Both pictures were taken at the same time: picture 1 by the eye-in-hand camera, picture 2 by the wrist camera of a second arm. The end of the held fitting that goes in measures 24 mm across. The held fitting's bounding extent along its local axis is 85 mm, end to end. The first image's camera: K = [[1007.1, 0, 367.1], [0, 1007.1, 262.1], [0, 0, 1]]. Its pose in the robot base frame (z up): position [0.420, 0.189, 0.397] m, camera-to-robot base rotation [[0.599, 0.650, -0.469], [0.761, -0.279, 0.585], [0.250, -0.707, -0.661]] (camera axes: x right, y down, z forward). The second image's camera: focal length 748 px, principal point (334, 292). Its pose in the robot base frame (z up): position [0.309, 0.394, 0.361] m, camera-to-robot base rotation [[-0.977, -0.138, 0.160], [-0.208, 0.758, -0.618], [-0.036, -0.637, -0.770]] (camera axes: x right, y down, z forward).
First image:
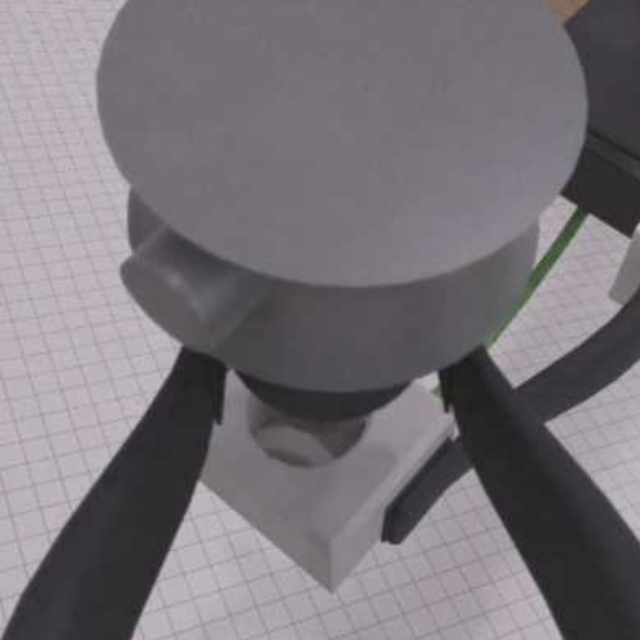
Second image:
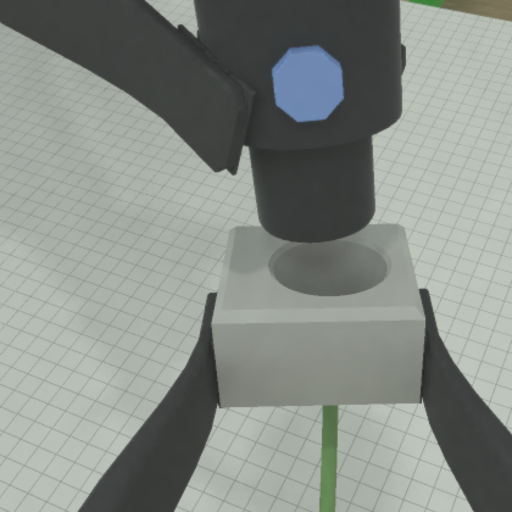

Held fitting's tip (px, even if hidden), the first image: (322, 377)
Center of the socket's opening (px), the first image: (307, 406)
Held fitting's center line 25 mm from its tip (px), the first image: (327, 314)
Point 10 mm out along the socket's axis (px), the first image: (305, 383)
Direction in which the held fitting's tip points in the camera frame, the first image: [-0.07, 0.52, 0.85]
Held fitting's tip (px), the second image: (317, 216)
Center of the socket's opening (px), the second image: (330, 263)
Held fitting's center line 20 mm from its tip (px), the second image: (308, 122)
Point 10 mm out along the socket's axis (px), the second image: (329, 221)
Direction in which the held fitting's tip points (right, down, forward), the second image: [0.07, 0.85, 0.53]
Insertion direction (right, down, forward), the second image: [0.00, 0.84, 0.54]
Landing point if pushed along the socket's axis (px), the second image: (318, 268)
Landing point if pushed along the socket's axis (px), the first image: (323, 406)
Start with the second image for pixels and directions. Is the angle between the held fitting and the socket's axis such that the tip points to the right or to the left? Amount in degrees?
4° right
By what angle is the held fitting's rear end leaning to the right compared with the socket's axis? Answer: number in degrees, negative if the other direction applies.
-4
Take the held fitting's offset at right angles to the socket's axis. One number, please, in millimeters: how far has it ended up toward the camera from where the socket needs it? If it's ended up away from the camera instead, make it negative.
+2 mm
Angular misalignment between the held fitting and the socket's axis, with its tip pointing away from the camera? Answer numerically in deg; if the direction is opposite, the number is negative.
0
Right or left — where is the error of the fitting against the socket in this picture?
Left
